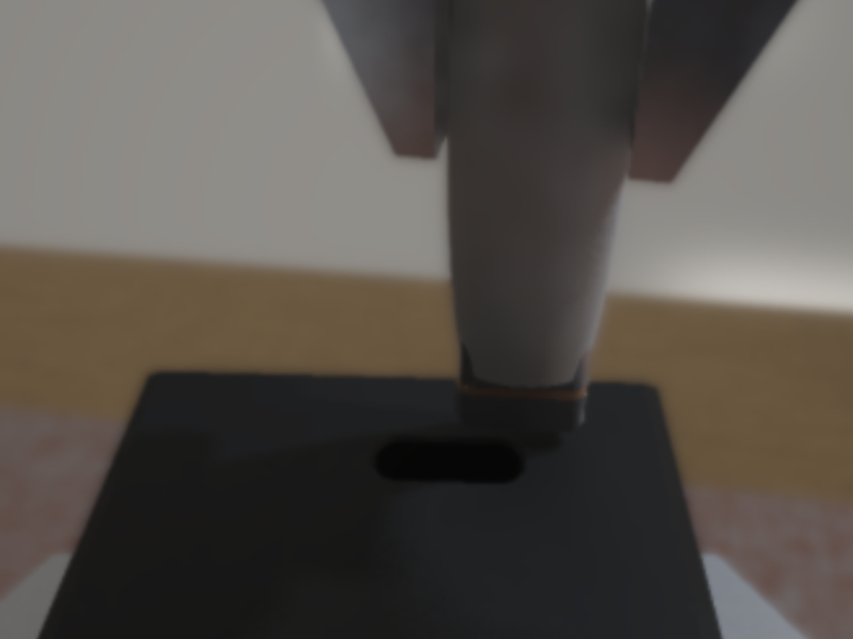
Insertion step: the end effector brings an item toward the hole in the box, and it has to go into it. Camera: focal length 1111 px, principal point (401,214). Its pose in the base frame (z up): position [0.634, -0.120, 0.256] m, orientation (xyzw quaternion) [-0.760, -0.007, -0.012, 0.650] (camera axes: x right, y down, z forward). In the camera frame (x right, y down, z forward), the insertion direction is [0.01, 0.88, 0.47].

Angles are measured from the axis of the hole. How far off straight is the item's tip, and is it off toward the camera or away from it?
8°, away from the camera
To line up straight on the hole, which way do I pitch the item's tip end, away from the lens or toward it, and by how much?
Toward the lens, 8°
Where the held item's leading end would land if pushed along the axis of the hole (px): (518,435)
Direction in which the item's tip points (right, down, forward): [0.01, 0.81, 0.59]
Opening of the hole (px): (448,458)
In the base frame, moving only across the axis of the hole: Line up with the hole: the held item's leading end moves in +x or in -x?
-x
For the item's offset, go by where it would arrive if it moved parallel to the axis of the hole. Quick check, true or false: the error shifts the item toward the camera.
False
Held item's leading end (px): (519,415)
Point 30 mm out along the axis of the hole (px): (455,75)
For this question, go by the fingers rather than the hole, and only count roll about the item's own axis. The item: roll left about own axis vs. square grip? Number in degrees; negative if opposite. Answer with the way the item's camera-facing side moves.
-7
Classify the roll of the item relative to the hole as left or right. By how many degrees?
Left, 2 degrees
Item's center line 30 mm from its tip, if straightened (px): (541,30)
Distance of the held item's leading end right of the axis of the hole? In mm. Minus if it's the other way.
5.1
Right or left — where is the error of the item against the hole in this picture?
Right
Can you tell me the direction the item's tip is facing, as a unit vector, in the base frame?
[0.04, 0.46, -0.89]
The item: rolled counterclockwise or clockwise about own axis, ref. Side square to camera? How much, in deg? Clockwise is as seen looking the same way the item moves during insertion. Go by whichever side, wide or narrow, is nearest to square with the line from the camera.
Counterclockwise, 3 degrees
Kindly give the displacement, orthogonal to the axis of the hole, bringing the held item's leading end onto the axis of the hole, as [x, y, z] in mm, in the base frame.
[-5.3, -2.4, -1.0]
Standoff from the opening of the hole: 1.9 mm
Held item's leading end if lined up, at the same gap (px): (449,438)
